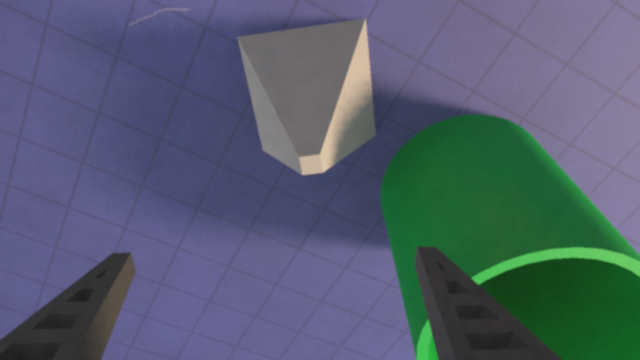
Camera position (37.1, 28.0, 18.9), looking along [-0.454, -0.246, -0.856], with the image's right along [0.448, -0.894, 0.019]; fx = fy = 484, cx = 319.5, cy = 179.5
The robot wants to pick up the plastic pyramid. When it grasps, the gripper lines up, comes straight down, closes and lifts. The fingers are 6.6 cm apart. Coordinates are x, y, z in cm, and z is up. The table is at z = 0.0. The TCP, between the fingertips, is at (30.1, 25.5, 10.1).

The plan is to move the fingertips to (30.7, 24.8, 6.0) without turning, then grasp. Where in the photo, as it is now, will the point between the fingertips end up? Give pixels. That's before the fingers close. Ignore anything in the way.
(311, 163)

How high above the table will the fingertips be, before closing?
6.0 cm

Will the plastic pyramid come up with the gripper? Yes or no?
Yes

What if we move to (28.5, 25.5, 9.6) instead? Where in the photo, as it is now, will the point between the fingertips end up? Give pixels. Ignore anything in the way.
(251, 288)

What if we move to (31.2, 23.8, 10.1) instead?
(362, 249)

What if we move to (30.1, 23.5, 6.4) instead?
(339, 201)

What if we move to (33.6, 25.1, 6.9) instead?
(350, 88)
